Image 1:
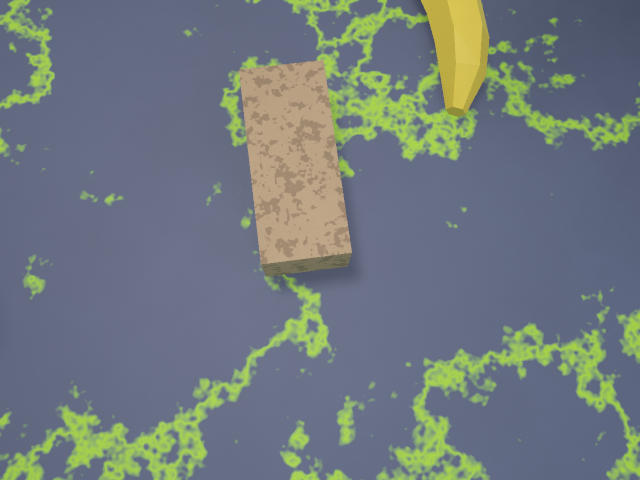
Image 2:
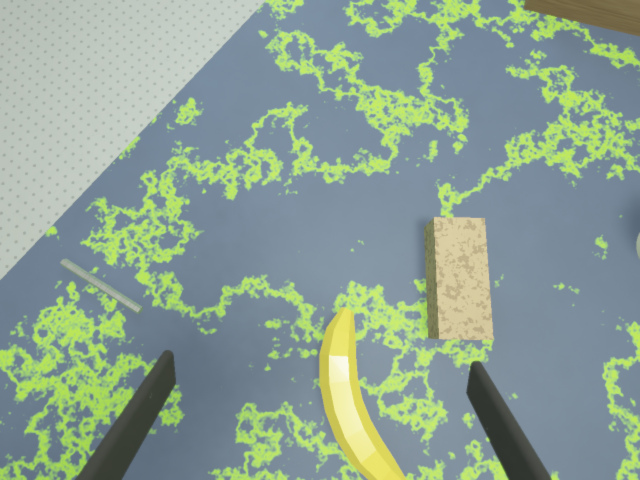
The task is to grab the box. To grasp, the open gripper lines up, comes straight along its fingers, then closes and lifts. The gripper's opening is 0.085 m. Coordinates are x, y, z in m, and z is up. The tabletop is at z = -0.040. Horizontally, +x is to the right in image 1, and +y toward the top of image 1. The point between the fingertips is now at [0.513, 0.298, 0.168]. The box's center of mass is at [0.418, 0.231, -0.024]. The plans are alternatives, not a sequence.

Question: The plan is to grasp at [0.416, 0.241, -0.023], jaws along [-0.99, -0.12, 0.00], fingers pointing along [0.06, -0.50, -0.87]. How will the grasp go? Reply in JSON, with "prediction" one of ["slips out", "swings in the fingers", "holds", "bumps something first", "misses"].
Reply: {"prediction": "holds"}

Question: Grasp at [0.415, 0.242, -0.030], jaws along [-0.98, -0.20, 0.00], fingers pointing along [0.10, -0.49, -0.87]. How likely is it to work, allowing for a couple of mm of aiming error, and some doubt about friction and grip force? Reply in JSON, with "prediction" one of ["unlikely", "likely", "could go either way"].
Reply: {"prediction": "likely"}

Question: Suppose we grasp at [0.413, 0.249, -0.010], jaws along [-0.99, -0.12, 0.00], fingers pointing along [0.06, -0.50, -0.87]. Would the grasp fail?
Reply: No
